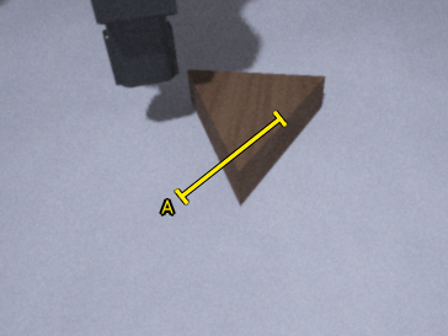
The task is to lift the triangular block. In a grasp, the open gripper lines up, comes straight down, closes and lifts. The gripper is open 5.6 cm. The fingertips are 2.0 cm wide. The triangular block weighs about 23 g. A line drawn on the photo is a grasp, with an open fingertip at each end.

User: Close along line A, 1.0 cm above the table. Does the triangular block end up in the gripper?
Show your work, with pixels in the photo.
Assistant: Open fingertips: [181, 196] and [280, 118]
Way in: a finger hits the triangular block at [269, 88].
Answer: No.
